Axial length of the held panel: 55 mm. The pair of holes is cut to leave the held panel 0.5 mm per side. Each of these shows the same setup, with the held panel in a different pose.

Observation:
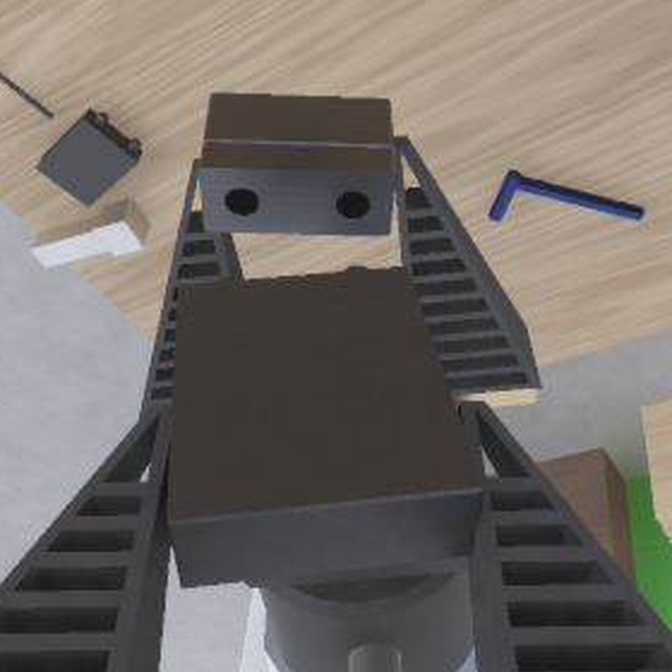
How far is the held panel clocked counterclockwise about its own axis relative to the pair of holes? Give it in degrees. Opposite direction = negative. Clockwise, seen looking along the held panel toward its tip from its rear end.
2.9

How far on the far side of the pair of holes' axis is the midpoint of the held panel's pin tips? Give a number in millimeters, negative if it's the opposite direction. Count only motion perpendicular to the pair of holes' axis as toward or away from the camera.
-6.0
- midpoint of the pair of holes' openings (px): [297, 203]

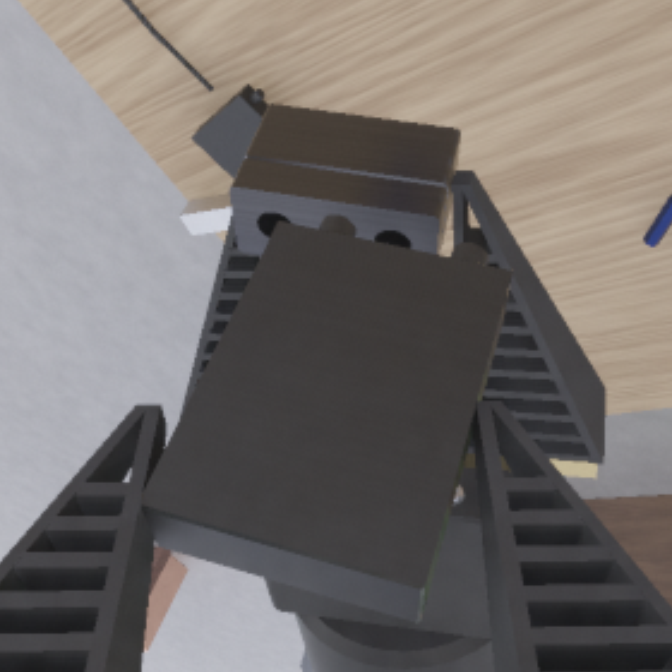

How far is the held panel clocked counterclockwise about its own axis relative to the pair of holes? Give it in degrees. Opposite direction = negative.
0.0

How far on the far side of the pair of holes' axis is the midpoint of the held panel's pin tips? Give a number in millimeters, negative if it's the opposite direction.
-13.4
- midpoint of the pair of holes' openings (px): [333, 235]

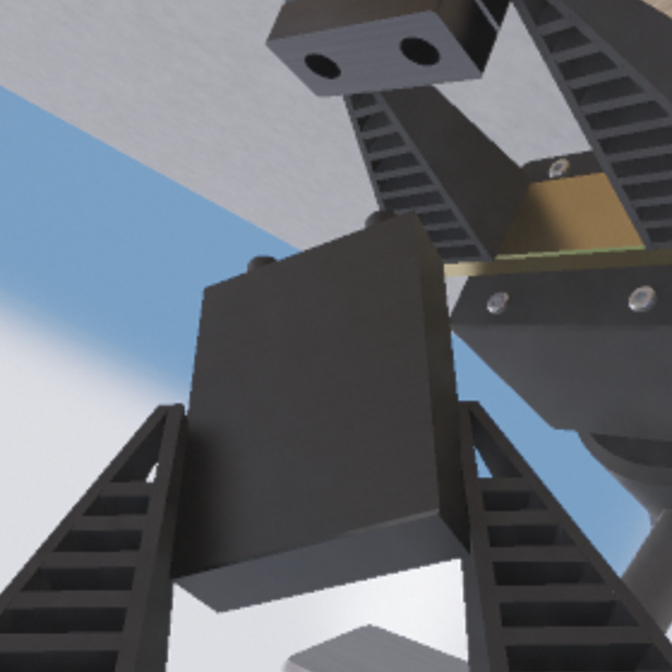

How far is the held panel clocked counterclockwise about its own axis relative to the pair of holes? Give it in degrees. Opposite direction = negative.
-8.1

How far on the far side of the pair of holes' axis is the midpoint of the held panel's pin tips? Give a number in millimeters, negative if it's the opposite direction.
2.9
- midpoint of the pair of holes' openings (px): [368, 59]

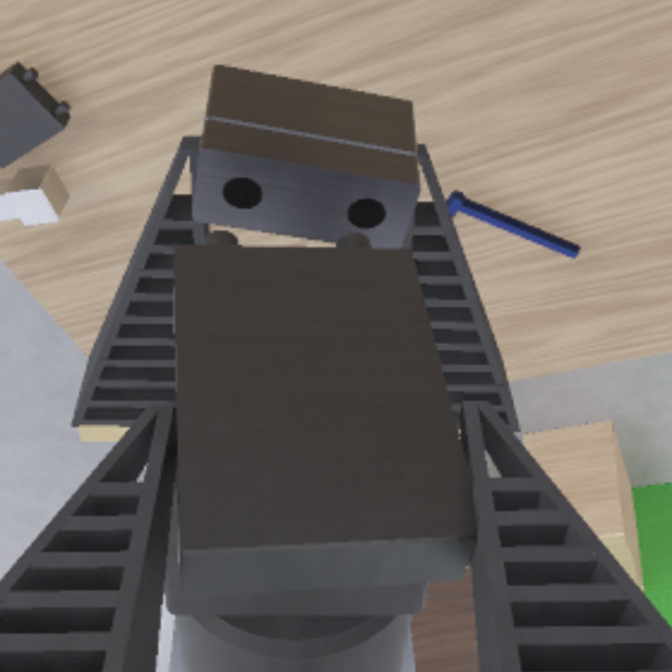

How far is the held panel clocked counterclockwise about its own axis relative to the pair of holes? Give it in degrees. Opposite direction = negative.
3.7

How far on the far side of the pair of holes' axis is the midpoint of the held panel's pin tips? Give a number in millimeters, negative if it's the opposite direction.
-1.4
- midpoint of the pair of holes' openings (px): [305, 203]
